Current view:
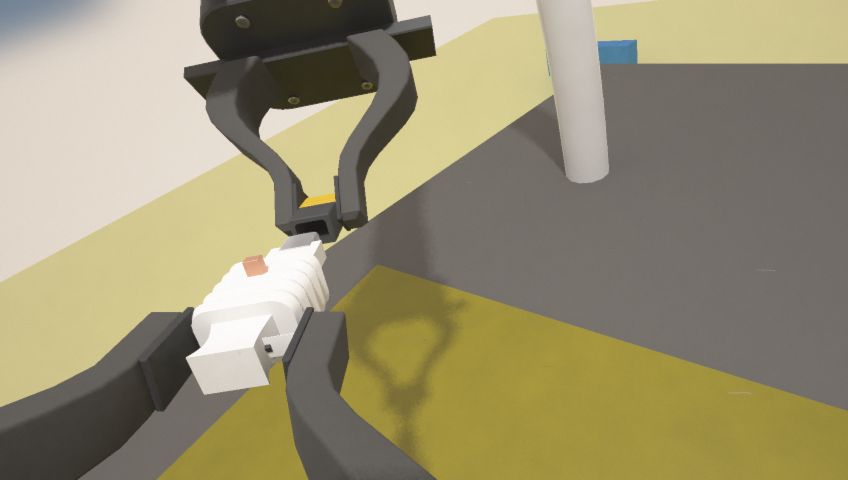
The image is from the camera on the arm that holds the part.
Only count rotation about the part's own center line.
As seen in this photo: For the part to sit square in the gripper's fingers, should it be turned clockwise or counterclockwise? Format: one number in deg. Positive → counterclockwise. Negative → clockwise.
-10.3
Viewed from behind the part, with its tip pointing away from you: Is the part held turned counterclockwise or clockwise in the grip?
counterclockwise
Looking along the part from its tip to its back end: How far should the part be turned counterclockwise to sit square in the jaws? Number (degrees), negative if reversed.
+10.3
